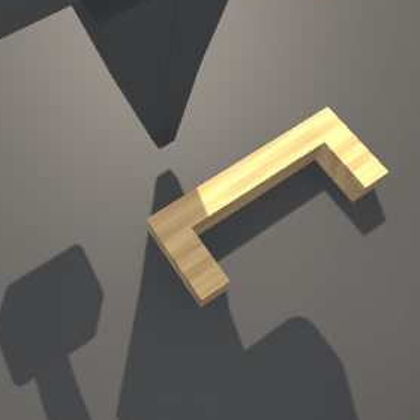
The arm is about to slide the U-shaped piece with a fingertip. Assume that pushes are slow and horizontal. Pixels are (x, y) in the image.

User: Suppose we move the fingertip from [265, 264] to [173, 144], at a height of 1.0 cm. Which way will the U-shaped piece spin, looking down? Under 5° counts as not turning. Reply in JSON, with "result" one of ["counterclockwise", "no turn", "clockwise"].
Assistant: {"result": "clockwise"}
